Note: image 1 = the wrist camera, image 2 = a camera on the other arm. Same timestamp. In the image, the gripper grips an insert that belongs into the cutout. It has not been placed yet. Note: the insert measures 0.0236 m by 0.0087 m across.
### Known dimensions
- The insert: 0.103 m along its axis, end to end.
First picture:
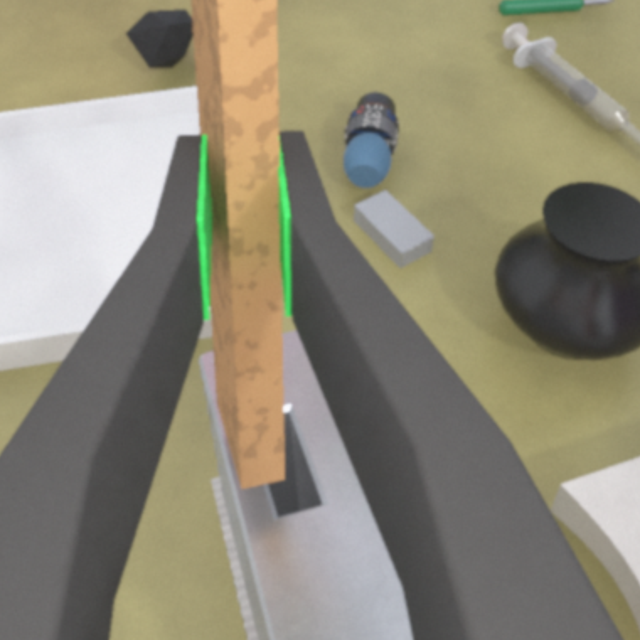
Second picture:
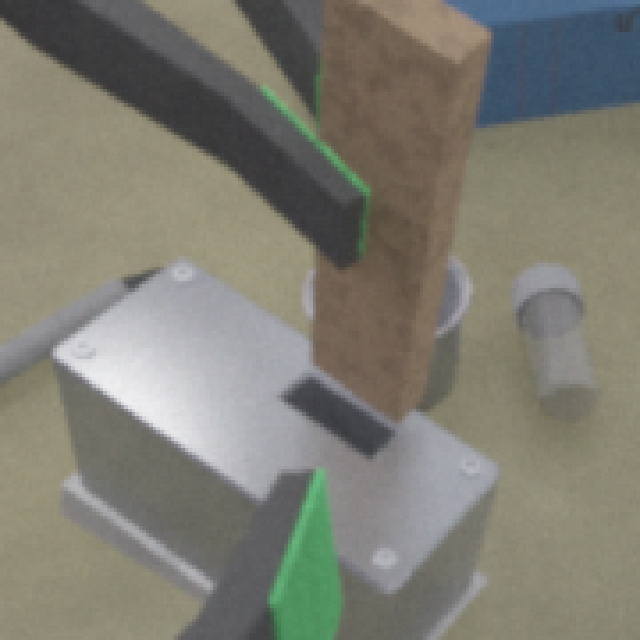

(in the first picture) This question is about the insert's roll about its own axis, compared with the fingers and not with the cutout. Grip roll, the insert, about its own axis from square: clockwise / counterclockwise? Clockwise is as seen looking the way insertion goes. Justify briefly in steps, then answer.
Across its tip, its midline runs from [228, 443] to [269, 434]
Square in the fingers, that would run from [227, 439] to [269, 438]
So it's rolled about 12° counterclockwise
=> counterclockwise
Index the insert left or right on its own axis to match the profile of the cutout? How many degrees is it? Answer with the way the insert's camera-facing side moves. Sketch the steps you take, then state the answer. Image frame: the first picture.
Across its tip, its midline runs from [228, 443] to [269, 434]
Matched to the cutout, that would run from [228, 443] to [269, 434]
So it's rolled about 0°
=> 0°
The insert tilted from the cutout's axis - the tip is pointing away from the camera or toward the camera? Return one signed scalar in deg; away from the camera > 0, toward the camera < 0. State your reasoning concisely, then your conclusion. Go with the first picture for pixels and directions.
Tip at [248, 439]
50 mm back along its center line: [240, 234]
If it were straight, that would be at [221, 249]
The difference has a component of 13.9 px away from the camera
At about 3.46 px/mm, that's 13.9 / 3.46 = 4.0 mm
Its rear end leans asin(4.0 / 50) = 5° that way, so its tip points toward the camera
=> -5
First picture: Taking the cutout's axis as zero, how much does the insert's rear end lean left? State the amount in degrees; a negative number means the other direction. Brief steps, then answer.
Tip at [248, 439]
50 mm back along its center line: [240, 234]
If it were straight, that would be at [221, 249]
The difference has a component of 20.5 px right
At about 5.59 px/mm, that's 20.5 / 5.59 = 3.7 mm
Its rear end leans asin(3.7 / 50) = 4° that way, so its tip points left
=> -4
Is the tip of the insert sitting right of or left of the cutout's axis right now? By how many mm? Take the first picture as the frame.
left, 6.7 mm
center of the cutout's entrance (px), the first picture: [283, 457]
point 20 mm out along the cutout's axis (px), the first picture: [275, 391]
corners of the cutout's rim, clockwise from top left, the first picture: [248, 418], [288, 408], [322, 501], [277, 514]
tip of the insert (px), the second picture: [366, 381]
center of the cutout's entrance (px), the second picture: [340, 413]
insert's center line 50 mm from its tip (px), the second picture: [383, 236]
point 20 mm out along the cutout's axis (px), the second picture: [344, 355]
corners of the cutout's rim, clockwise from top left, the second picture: [282, 397], [310, 371], [398, 430], [370, 457]
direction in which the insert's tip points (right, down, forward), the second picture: [-0.20, 0.48, 0.85]
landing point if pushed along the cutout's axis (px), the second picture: [365, 399]
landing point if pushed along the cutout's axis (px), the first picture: [251, 459]
